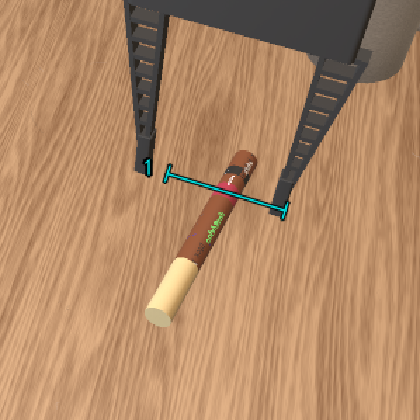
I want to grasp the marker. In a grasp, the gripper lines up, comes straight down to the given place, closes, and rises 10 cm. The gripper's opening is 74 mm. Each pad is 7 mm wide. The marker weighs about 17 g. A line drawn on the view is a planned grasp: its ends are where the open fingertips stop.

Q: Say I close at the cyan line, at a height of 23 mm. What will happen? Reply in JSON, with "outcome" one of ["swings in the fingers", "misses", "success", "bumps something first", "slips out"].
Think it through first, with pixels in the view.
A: Open fingertips: (167, 173) and (285, 210)
Way in: clear.
Between the pads: nothing. They close 7 mm short of it.
Answer: {"outcome": "misses"}
